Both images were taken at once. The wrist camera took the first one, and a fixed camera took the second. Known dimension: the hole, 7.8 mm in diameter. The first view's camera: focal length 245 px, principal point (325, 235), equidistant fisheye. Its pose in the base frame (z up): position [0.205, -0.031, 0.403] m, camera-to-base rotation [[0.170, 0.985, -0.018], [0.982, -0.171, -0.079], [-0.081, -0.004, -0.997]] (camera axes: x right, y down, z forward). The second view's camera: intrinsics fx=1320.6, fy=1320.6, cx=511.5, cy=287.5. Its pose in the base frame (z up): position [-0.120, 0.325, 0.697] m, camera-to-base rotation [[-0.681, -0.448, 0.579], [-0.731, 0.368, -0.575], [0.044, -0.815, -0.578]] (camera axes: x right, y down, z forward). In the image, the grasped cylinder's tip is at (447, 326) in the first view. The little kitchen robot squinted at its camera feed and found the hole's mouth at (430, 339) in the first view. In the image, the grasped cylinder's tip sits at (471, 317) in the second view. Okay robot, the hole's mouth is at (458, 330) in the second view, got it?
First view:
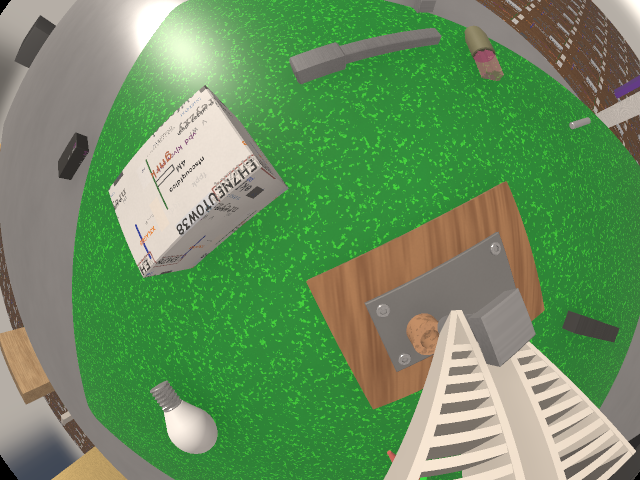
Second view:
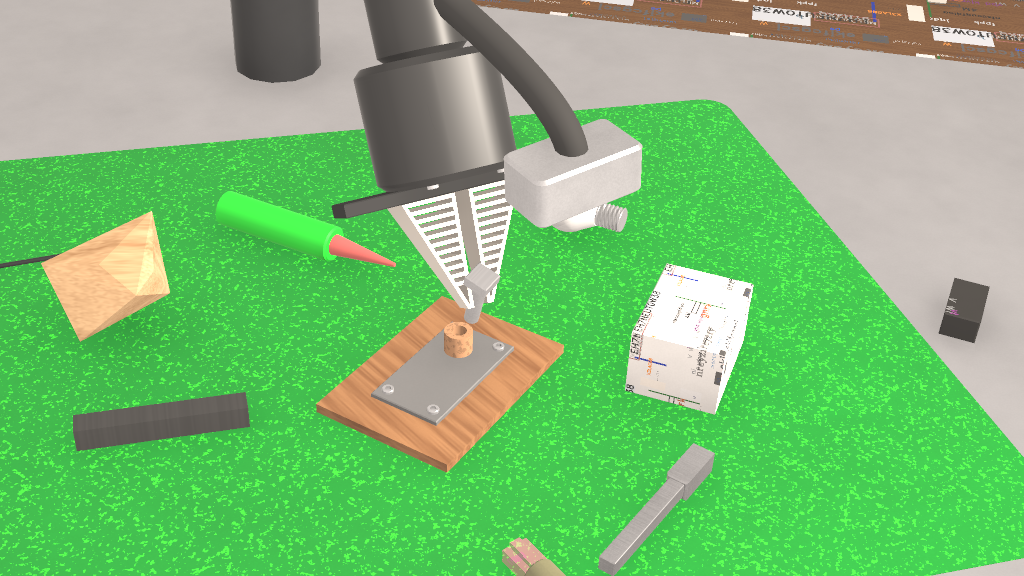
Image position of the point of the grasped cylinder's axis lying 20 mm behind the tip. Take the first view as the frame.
(481, 327)
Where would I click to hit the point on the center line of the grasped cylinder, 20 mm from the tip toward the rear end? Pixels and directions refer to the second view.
(478, 291)
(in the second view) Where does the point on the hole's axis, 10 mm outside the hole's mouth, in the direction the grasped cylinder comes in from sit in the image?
(459, 313)
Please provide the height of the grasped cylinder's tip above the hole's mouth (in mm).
14.1
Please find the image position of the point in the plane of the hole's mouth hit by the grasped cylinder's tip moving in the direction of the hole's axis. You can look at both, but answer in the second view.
(470, 341)
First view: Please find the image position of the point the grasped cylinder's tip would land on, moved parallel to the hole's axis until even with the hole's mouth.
(432, 313)
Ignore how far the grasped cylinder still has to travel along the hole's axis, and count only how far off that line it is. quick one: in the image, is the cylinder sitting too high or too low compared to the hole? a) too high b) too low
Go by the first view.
a
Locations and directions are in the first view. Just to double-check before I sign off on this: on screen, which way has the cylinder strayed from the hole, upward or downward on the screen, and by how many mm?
Upward, 10.3 mm
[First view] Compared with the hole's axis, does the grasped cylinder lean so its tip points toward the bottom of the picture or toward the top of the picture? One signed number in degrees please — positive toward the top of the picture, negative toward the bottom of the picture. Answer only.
-19
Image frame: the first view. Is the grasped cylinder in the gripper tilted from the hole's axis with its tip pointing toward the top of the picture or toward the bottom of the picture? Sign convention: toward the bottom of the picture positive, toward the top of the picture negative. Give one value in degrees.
19
